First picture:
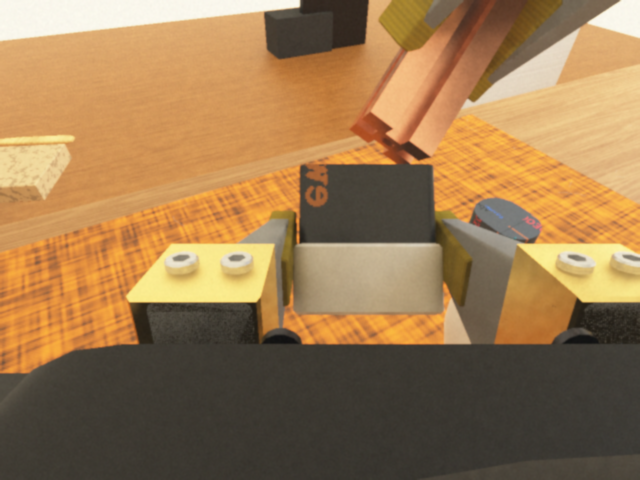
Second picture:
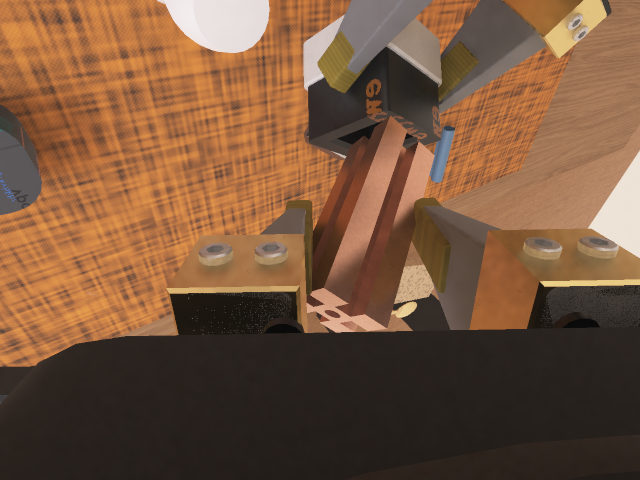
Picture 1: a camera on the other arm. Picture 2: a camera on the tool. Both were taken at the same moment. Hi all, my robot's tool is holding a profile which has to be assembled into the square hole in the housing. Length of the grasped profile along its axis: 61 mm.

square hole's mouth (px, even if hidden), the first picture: (360, 181)
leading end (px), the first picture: (387, 142)
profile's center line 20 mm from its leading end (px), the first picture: (423, 83)
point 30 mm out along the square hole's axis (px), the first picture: (359, 89)
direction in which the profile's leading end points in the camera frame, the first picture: [-0.53, 0.85, -0.05]
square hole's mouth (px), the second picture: (374, 140)
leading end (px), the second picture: (391, 150)
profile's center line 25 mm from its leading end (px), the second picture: (370, 207)
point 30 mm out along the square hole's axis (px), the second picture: (377, 221)
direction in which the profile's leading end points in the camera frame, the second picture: [0.34, -0.80, 0.50]
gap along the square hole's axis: 8 mm
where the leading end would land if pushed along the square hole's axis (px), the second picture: (390, 126)
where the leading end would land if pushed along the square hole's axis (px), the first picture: (387, 171)
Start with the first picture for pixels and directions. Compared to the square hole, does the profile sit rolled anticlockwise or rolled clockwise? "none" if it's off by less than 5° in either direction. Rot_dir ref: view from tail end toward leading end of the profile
anticlockwise
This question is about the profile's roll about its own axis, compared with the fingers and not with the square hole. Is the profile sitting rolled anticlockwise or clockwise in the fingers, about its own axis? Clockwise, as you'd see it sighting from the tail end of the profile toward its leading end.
clockwise
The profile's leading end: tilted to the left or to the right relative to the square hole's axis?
left
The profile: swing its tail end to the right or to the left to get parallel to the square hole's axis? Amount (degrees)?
31.9° left
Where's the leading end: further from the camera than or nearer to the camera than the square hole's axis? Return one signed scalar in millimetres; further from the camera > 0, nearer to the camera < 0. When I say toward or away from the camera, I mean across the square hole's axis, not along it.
-10
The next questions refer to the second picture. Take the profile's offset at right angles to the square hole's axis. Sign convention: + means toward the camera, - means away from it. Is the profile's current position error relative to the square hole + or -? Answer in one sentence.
The error is +.
